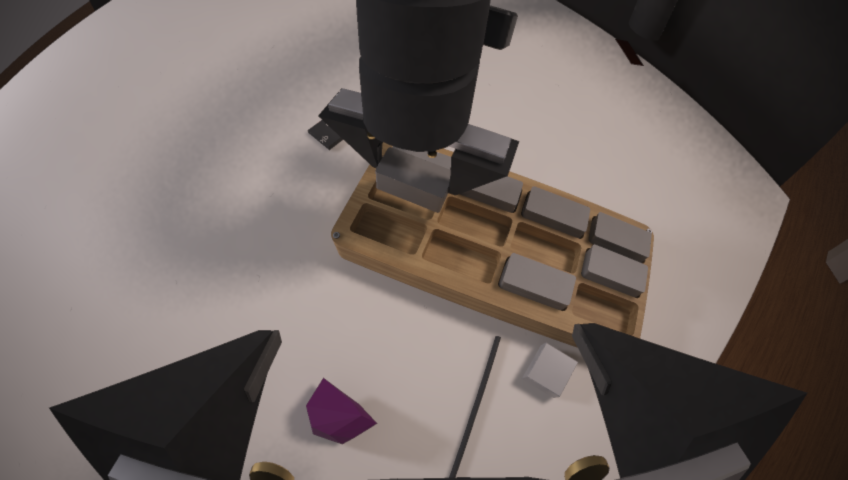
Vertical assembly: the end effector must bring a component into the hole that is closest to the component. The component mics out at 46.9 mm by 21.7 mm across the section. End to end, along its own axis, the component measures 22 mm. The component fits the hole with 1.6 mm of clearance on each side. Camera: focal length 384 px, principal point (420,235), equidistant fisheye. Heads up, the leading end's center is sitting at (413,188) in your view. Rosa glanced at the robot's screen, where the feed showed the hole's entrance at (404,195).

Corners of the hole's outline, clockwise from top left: (380,171), (443,193), (430,221), (366,197)
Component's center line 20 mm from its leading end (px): (414,172)
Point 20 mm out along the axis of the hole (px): (404,179)
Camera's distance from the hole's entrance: 27.7 cm
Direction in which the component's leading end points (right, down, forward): [-0.07, 0.37, 0.92]
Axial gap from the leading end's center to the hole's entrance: 13.0 mm
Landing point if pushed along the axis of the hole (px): (413,198)
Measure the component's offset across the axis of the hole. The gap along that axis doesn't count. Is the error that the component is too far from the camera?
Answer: No
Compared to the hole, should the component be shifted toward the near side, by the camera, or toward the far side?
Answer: Toward the far side, 2.4 mm.
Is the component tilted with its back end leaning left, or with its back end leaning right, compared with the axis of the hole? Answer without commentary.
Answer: Right
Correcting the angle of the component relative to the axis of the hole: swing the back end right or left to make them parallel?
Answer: Left
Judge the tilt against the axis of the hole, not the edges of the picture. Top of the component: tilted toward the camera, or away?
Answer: Toward
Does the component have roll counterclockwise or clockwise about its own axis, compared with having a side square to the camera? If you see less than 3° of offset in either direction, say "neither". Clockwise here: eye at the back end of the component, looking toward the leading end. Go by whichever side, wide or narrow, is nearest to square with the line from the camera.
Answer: Clockwise
